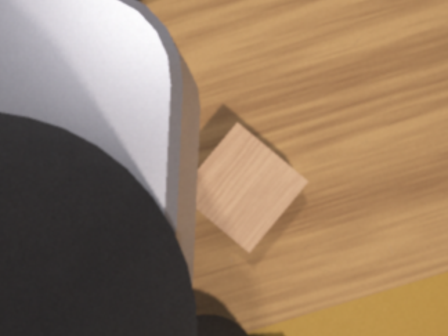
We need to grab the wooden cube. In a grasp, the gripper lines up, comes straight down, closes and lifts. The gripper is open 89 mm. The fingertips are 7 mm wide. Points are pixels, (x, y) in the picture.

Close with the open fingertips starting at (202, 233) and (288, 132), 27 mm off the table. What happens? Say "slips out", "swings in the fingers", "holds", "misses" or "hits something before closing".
holds
